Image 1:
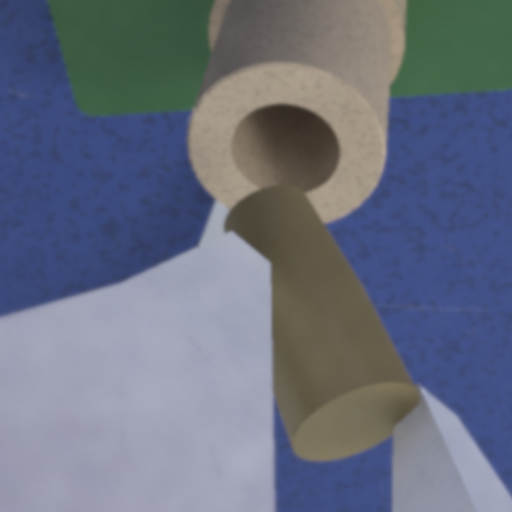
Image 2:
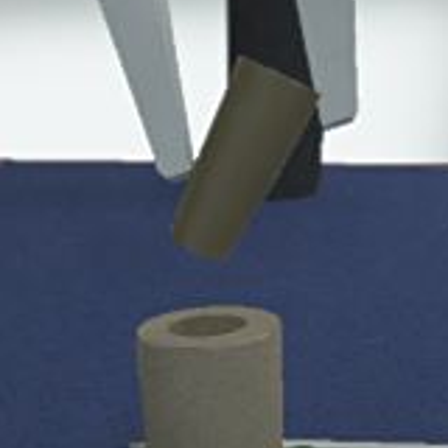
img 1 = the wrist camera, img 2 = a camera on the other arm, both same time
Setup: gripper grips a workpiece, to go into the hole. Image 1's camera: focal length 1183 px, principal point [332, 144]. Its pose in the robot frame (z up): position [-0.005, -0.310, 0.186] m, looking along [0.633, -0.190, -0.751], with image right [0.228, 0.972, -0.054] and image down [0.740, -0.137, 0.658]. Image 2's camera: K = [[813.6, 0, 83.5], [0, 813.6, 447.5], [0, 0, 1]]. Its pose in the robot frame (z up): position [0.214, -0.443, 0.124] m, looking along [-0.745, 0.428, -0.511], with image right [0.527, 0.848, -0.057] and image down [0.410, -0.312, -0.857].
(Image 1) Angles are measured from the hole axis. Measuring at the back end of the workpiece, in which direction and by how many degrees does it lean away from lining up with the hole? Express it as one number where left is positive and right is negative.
-27.4°
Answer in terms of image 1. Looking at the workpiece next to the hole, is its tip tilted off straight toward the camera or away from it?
Its tip is tilted off toward the camera.
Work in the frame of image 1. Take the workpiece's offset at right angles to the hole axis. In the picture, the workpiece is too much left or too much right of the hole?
Too much left
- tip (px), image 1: [266, 215]
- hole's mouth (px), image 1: [285, 150]
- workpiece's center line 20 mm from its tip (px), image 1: [321, 340]
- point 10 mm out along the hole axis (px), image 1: [277, 192]
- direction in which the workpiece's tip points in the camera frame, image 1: [-0.36, -0.71, 0.61]
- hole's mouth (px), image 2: [206, 325]
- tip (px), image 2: [198, 246]
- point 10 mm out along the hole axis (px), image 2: [204, 274]
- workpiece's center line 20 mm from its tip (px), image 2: [248, 141]
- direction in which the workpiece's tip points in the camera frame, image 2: [-0.38, 0.80, 0.47]
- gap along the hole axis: 15.4 mm
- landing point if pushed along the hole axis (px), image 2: [202, 326]
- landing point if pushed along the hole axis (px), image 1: [279, 150]
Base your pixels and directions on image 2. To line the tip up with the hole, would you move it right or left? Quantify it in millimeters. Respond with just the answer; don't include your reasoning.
0.8 mm right
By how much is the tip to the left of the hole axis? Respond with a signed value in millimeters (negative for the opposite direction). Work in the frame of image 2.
+0.8
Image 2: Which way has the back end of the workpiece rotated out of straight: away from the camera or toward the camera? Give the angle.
Toward the camera, 3.3°
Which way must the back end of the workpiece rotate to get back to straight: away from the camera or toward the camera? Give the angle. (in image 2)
Away from the camera, 3.3°
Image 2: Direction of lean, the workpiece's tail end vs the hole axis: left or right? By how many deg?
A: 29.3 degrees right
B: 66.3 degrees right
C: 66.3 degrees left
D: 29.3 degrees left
A
